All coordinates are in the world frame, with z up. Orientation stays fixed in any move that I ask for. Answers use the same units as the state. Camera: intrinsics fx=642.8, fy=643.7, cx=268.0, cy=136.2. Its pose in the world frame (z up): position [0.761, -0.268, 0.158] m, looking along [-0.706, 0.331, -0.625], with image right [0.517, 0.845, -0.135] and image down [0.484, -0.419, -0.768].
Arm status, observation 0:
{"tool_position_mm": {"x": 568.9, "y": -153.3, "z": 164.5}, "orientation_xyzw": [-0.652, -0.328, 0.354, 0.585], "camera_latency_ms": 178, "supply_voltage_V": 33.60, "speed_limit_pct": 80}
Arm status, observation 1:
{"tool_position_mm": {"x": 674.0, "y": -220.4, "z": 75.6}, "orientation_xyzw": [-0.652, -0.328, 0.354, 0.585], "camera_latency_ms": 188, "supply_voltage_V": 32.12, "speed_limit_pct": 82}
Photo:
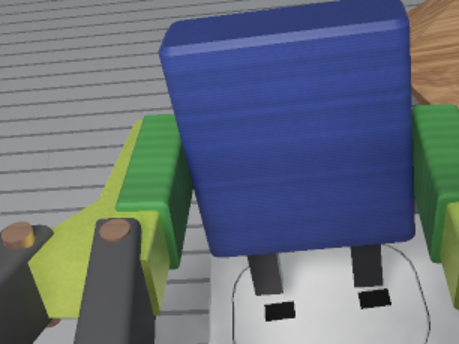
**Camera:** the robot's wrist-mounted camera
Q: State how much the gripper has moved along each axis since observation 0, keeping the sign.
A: {"x": 105.1, "y": -67.1, "z": -88.9}

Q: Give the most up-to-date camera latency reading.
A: 188 ms

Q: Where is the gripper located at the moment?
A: {"x": 674.0, "y": -220.4, "z": 75.6}

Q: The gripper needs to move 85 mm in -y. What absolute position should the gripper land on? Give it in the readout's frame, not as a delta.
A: {"x": 674.0, "y": -305.4, "z": 75.6}

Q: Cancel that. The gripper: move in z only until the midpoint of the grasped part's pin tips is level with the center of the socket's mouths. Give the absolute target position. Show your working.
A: Now at {"x": 674.0, "y": -220.4, "z": 75.6}
Move by {"x": 0.0, "y": 0.0, "z": -7.3}
x: 674.0 + 0.0 = 674.0
y: -220.4 + 0.0 = -220.4
z: 75.6 - 7.3 = 68.3
Answer: {"x": 674.0, "y": -220.4, "z": 68.3}
